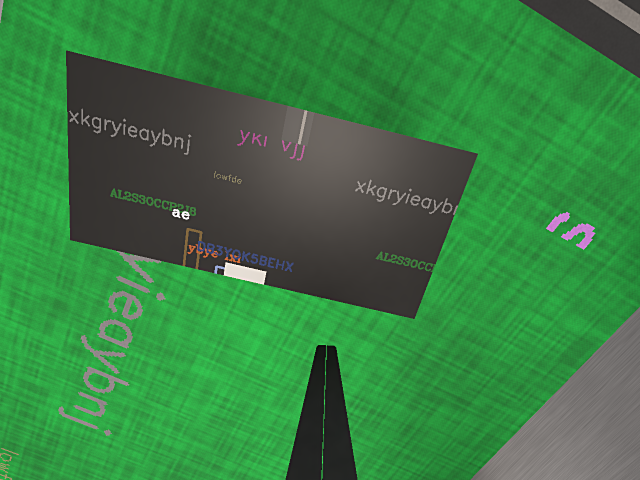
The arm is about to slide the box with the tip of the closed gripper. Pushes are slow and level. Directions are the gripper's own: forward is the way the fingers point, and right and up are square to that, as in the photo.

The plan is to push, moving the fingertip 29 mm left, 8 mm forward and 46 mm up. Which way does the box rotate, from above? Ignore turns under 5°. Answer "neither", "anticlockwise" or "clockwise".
clockwise

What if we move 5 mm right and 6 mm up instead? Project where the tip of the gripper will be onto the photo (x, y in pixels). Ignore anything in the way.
[341, 339]
